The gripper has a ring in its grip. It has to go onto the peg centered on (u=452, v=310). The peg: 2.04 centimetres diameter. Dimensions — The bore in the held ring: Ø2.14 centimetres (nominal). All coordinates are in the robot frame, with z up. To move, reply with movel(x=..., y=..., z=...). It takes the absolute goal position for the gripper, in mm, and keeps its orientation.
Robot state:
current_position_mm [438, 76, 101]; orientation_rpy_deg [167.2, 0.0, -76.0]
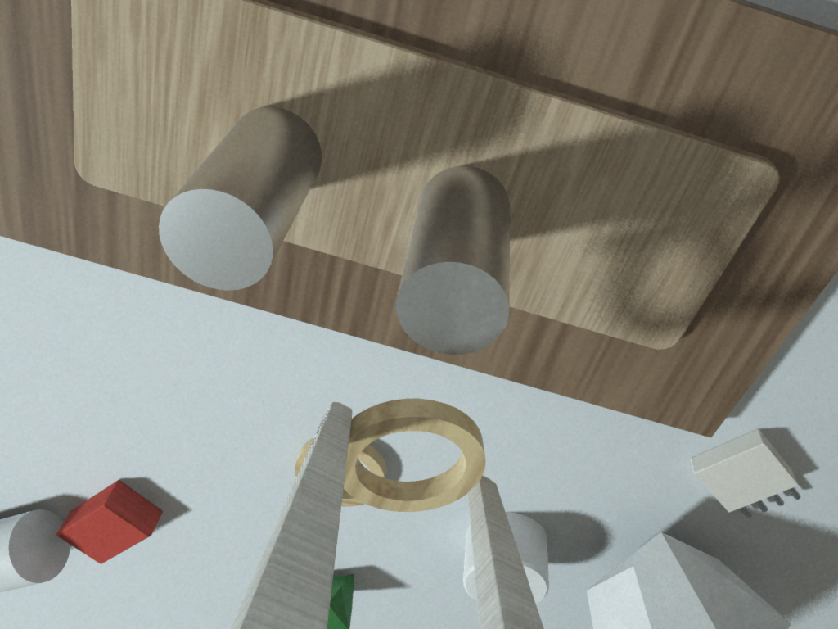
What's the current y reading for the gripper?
76
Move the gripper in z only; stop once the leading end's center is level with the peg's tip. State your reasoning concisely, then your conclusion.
Now at [438, 76, 101]
Move by [0, 0, -6]
x: 438 + 0 = 438
y: 76 + 0 = 76
z: 101 - 6 = 95
Answer: movel(x=438, y=76, z=95)
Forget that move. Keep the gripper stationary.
movel(x=438, y=76, z=101)
